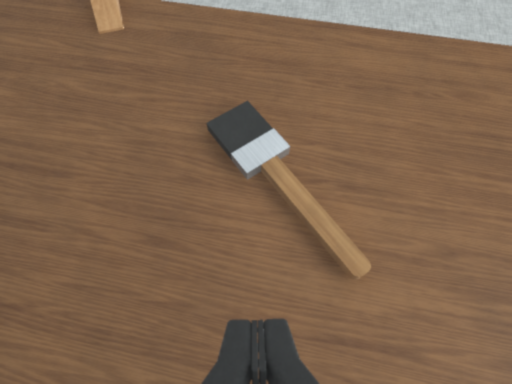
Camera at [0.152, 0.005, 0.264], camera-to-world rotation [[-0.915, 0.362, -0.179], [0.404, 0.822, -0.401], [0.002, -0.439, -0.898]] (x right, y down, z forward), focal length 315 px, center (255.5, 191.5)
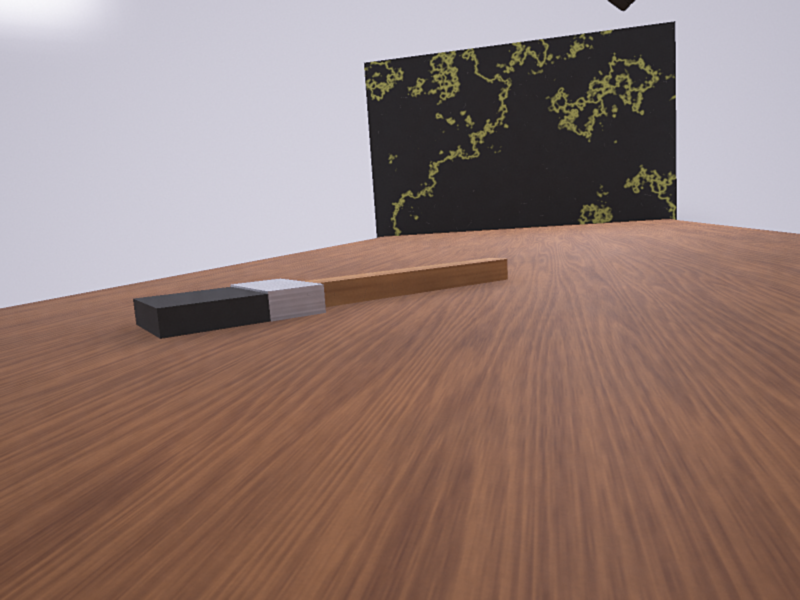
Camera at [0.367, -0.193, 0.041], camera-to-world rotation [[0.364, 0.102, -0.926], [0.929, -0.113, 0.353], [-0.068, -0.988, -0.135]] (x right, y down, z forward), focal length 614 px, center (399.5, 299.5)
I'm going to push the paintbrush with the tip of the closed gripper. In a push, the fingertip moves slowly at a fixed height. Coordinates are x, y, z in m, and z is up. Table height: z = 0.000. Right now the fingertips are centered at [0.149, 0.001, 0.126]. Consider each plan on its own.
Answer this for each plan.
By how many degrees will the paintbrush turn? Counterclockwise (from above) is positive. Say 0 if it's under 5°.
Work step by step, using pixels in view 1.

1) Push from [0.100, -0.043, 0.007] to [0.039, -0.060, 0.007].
Center of mass: [272, 167]
Path: [289, 257] to [342, 212]
Looking along the push, its line passes 0.075 m right of the center of mass.
Pushing on the right turns it counterclockwise.
Answer: 20

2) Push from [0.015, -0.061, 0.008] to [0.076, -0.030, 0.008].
Center of mass: [272, 167]
Path: [365, 200] to [322, 259]
Looking along the push, its line passes 0.086 m left of the center of mass.
Pushing on the left turns it clockwise.
Answer: -18

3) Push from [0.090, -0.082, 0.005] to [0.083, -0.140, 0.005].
Center of mass: [272, 167]
Path: [279, 214] to [260, 160]
Looking along the push, its line passes 0.008 m left of the center of mass.
The fingertip meets that side 71° from head-on, so it slides along it, and the force ends up near the center of mass.
Answer: 0
